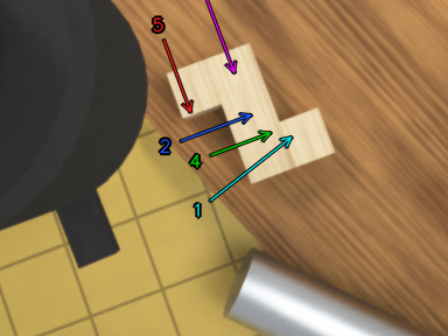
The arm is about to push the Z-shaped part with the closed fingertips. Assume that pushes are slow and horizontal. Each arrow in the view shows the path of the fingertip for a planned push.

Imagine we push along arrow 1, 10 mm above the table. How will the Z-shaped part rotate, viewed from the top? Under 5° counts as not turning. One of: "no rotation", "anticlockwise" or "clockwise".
anticlockwise

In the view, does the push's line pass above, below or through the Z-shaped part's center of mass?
Below it

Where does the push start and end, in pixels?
From (210, 200) to (291, 137)
